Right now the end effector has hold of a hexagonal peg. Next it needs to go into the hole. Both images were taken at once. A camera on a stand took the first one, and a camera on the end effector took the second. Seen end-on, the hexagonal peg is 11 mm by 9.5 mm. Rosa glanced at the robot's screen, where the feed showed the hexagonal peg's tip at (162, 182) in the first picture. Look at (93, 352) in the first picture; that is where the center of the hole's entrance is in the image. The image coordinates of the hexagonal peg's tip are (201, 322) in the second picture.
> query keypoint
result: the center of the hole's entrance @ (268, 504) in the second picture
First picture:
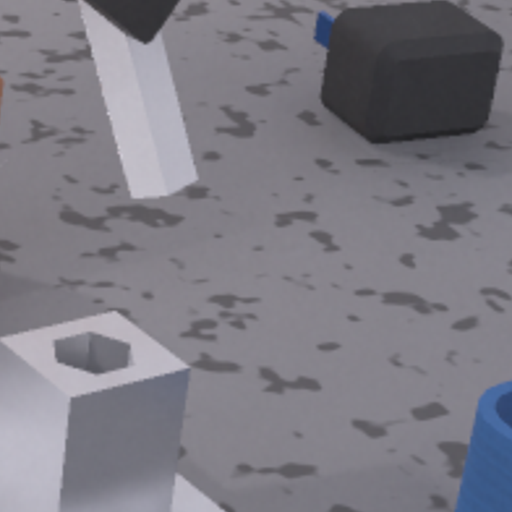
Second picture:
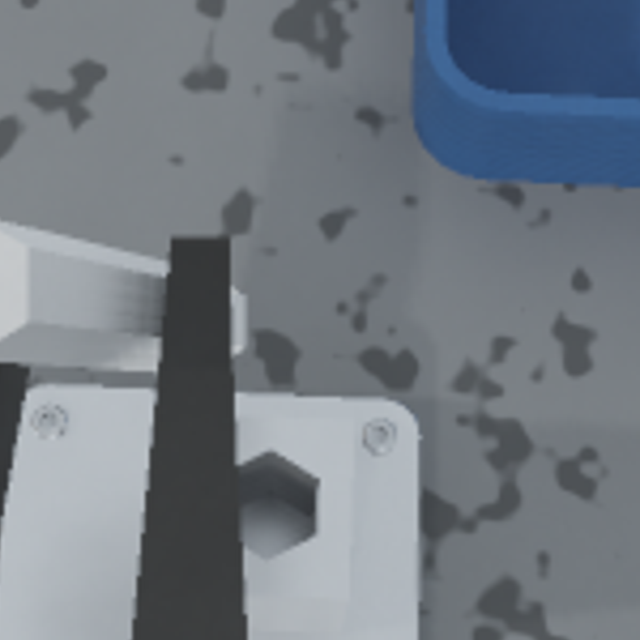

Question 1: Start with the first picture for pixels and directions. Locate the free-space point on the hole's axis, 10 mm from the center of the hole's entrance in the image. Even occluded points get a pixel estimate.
(100, 289)
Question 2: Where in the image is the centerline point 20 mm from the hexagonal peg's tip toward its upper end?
(128, 50)
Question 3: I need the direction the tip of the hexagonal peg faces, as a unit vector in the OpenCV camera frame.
[0.28, 0.83, 0.48]
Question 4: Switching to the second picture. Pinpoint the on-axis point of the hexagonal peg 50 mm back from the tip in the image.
(31, 296)
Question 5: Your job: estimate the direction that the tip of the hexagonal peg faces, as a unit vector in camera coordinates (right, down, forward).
[0.25, 0.06, 0.97]
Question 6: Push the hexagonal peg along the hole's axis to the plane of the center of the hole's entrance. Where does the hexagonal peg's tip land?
(205, 374)
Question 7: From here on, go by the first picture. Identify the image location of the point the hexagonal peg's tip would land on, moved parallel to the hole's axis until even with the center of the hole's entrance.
(147, 309)
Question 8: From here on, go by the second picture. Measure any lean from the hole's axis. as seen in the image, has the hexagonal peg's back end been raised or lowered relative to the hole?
it's been lowered.
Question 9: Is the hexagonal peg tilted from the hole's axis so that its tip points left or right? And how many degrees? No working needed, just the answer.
Right, 14°
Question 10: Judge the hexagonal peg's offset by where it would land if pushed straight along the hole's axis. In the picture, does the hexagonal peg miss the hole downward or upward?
It misses upward in the picture.
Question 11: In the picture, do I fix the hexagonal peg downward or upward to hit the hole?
Fix it downward in the picture.
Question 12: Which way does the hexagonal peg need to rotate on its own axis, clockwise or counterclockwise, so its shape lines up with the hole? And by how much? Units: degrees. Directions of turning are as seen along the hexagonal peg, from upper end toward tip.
Clockwise, 2°
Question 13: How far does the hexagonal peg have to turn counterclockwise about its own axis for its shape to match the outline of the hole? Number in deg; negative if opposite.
-2
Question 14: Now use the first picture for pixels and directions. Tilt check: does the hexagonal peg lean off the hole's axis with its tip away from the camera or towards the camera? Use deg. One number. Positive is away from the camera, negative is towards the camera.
-2
